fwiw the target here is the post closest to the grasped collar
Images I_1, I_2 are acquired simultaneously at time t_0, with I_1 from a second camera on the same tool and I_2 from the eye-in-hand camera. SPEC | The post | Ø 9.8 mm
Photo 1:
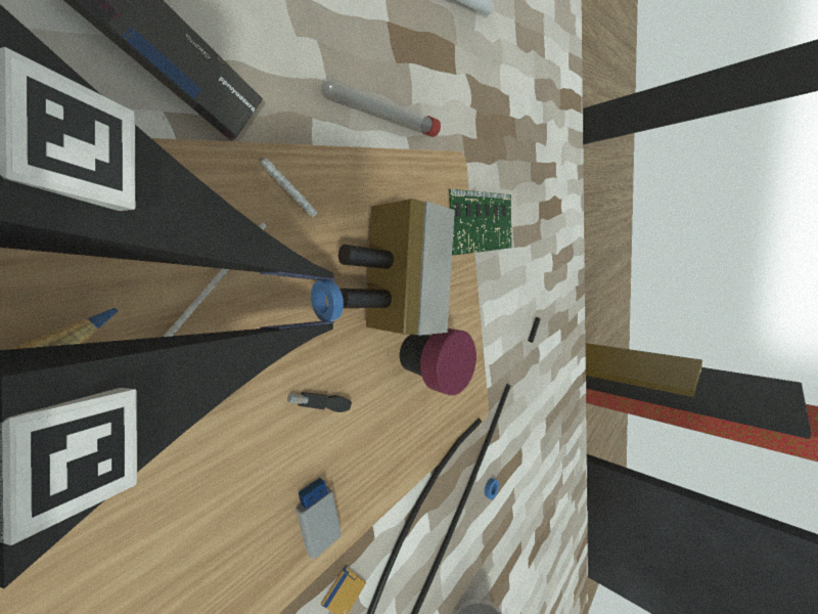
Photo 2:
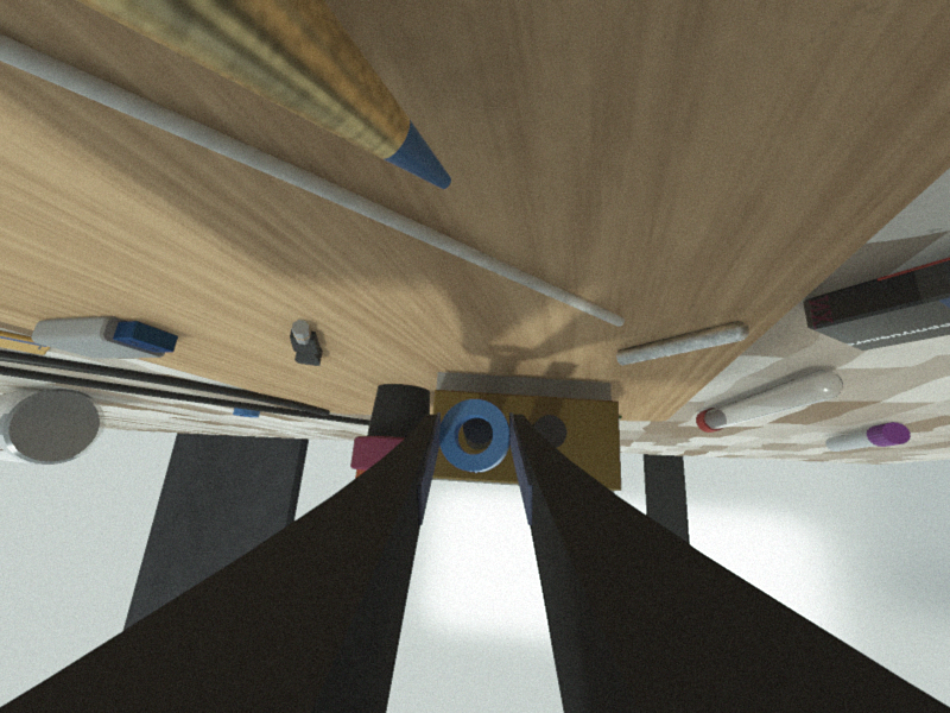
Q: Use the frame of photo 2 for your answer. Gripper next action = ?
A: Tilt the grasped collar's tail end 10° to the right, pivoting on its leading end. Shift the grasped collar 1 mm to the right and 4 mm toward the top of the picture. Then slide it straight on.
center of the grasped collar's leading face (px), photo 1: (331, 299)
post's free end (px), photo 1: (342, 298)
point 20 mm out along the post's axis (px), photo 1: (304, 297)
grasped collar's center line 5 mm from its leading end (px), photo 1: (322, 301)
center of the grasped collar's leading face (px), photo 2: (476, 436)
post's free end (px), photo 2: (479, 426)
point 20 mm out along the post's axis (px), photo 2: (480, 417)
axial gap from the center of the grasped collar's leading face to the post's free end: 8 mm
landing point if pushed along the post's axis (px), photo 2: (476, 439)
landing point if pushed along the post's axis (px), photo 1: (346, 300)
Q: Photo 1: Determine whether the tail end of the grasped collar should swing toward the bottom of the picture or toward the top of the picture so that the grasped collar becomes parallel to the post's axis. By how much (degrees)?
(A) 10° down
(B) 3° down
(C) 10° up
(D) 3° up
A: C
